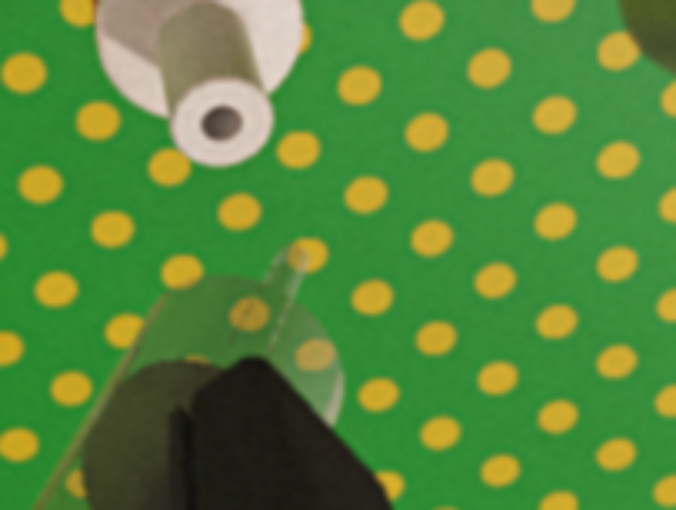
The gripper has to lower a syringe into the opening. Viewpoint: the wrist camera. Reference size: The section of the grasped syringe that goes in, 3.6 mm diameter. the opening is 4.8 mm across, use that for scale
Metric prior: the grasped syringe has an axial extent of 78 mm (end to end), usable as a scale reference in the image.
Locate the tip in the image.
[294, 256]
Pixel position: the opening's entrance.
[221, 123]
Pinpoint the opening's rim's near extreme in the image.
[217, 105]
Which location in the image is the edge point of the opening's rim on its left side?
[200, 128]
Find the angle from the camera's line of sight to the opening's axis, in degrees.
33 deg
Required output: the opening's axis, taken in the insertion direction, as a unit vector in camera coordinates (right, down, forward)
[-0.08, -0.41, 0.91]
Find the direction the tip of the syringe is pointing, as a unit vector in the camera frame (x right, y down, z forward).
[0.33, -0.31, 0.89]
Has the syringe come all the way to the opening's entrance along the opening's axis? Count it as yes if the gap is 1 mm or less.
no
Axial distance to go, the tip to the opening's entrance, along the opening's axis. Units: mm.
24.4 mm
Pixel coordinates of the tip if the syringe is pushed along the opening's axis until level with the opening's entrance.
[257, 121]
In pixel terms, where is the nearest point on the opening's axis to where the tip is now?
[253, 259]
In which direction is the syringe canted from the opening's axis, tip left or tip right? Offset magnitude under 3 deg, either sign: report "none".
right
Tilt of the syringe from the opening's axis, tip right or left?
right
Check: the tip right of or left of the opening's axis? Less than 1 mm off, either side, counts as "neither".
right
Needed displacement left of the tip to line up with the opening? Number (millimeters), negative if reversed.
3.9
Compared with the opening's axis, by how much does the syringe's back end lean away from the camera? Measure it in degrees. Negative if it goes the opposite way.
-11
